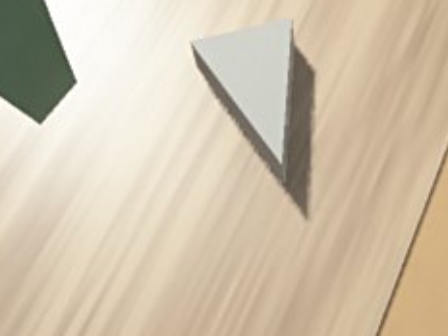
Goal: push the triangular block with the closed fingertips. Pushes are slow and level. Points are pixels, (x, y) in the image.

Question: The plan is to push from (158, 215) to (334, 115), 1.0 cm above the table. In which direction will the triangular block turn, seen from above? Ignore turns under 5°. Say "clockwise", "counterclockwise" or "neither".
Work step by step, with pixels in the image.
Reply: In the image, it goes mostly right.
The center of mass is at (256, 84).
The push's line passes below the center of mass.
Pushing right, below the center of mass, turns it counterclockwise.
Answer: counterclockwise
